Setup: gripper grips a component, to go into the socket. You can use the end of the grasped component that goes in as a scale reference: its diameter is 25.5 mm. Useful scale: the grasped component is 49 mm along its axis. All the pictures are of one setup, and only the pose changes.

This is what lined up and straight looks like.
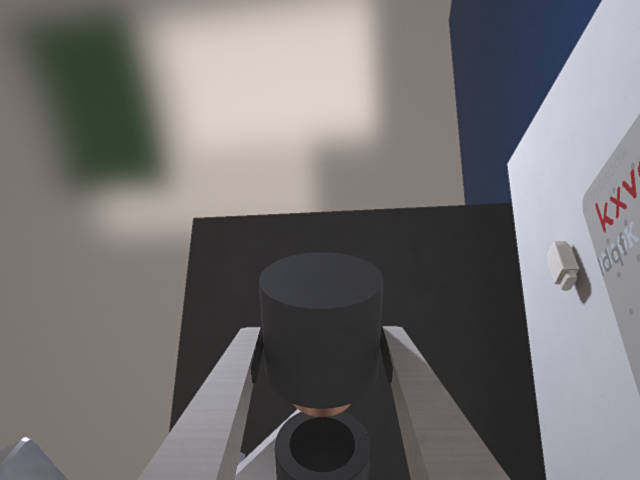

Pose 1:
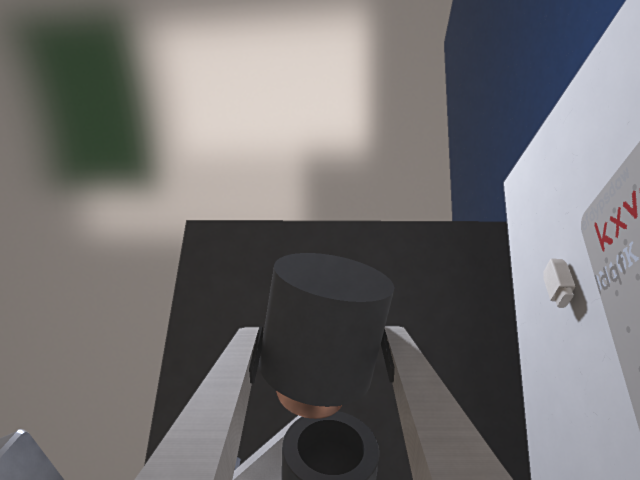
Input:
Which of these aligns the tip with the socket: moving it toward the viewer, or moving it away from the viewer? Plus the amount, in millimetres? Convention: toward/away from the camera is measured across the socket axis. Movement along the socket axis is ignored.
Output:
away, 0.9 mm
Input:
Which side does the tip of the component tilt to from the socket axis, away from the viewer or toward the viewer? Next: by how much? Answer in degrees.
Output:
toward, 4°
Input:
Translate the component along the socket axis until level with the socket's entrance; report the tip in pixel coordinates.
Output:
(307, 445)

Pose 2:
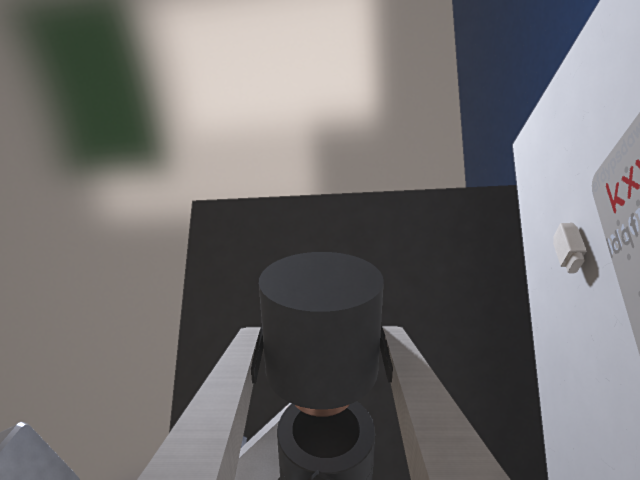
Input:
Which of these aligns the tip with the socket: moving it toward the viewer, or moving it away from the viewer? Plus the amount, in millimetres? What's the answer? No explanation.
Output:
toward, 2.4 mm
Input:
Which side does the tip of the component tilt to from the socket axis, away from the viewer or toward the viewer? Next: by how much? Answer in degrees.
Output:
toward, 1°
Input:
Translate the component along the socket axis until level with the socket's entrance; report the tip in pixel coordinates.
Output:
(322, 422)

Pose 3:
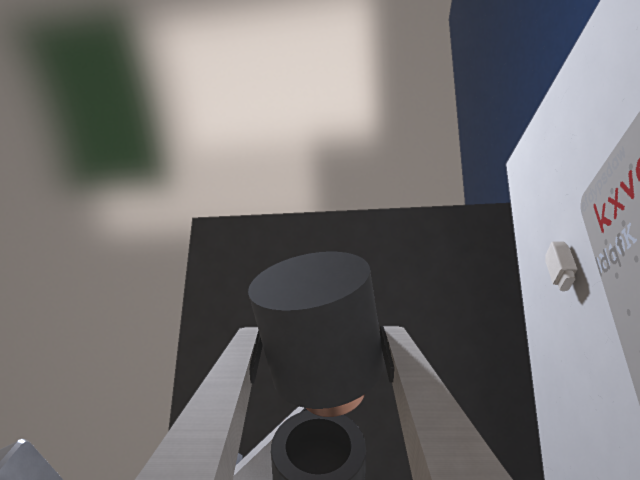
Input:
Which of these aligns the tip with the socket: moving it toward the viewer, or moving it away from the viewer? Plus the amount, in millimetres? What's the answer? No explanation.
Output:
toward, 0.2 mm
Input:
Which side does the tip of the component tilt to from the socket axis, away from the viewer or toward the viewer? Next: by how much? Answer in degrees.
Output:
toward, 1°
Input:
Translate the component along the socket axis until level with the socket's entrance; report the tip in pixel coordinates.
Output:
(333, 444)

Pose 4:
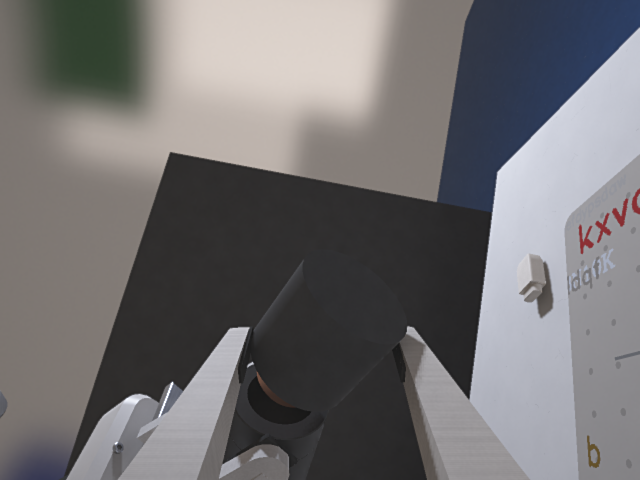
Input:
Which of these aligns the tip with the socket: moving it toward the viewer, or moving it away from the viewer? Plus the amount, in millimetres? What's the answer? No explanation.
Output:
toward, 2.1 mm
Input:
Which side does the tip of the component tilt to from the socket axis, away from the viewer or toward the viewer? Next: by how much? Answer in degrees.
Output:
away, 3°
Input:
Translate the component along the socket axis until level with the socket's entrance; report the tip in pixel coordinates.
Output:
(281, 390)

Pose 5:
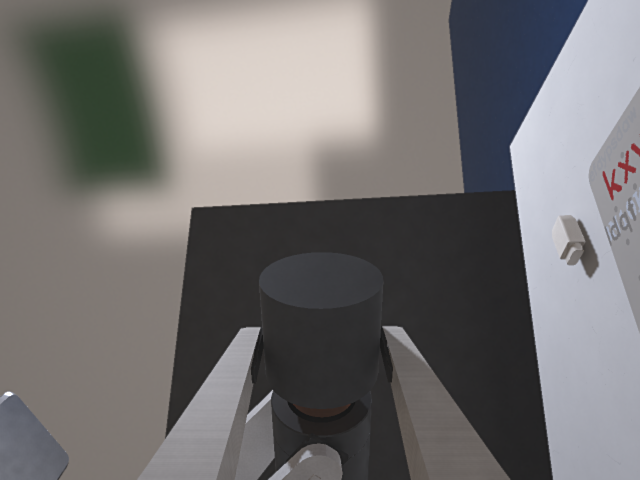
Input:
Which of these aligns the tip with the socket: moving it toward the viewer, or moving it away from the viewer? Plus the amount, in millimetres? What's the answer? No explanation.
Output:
away, 0.4 mm
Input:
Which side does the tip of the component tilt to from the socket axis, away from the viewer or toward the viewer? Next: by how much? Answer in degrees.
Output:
0°
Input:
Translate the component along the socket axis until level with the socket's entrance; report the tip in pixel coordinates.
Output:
(322, 396)
